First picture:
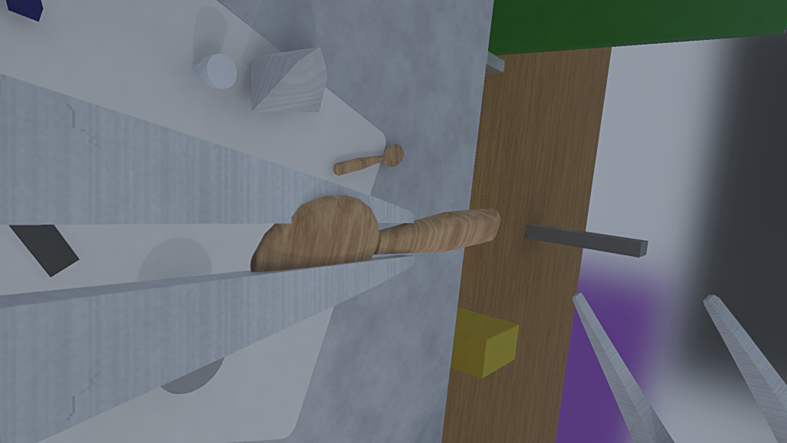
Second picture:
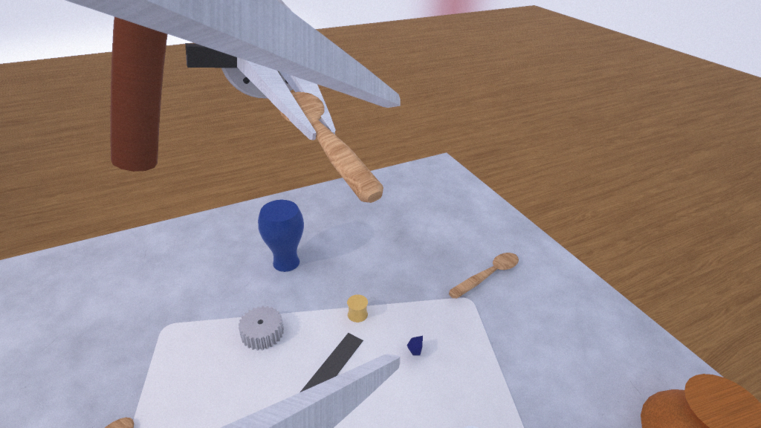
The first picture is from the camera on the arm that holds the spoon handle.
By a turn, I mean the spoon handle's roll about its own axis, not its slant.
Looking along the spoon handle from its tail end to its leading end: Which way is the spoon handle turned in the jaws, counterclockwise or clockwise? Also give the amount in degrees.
Clockwise, 20.0 degrees
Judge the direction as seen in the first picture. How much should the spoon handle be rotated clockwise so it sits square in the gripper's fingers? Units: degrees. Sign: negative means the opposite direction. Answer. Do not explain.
-20.0
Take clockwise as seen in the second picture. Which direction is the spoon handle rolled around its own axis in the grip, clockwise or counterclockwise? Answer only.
Counterclockwise
